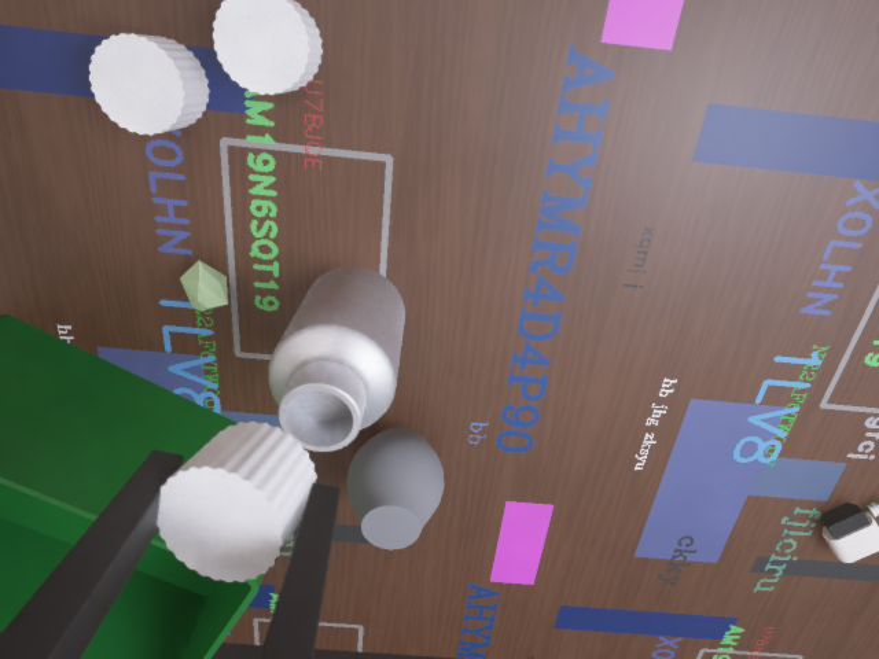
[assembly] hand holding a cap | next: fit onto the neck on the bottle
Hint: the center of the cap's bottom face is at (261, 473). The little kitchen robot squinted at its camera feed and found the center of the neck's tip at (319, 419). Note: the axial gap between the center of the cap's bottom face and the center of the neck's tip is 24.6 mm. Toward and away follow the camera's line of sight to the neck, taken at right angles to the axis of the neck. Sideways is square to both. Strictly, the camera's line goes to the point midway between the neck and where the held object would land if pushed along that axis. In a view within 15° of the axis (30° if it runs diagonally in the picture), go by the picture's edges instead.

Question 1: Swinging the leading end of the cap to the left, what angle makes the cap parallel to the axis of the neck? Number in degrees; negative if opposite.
11
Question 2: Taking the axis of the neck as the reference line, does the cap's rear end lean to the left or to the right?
left
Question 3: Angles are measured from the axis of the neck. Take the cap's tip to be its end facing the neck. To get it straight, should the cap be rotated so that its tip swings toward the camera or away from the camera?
Toward the camera
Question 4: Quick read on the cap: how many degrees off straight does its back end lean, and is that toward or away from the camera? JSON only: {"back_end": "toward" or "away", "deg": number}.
{"back_end": "toward", "deg": 5}
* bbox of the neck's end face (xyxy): [279, 385, 359, 451]
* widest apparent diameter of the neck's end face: 81 px
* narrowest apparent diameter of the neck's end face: 65 px
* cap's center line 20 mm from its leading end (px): (219, 525)
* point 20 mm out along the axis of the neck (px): (304, 465)
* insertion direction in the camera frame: [0.00, -0.43, 0.90]
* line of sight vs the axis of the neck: 37°
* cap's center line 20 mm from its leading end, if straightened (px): (233, 536)
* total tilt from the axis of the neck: 12°
